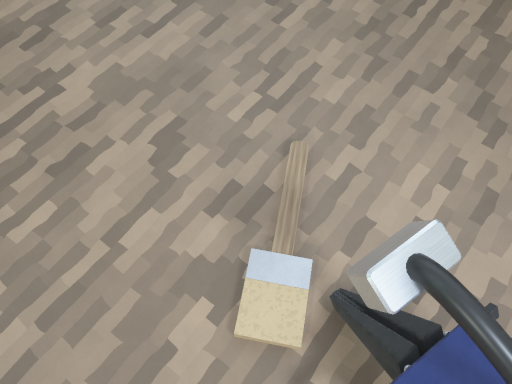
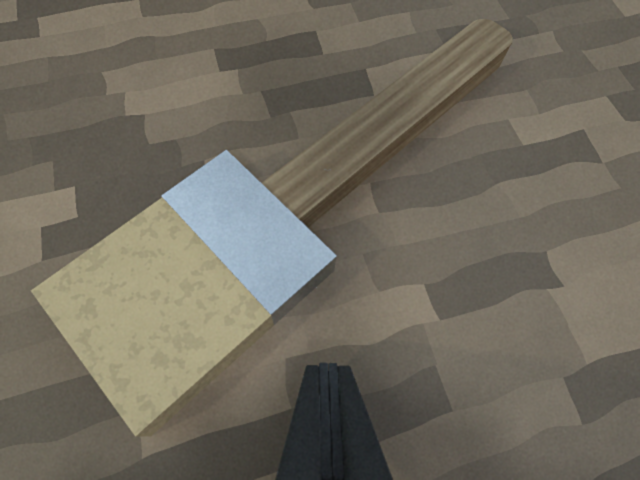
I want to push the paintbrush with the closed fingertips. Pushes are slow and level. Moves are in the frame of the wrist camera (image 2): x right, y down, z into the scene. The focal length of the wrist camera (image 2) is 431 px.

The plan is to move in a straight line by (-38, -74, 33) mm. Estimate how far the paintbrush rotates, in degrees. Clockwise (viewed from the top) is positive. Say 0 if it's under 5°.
28
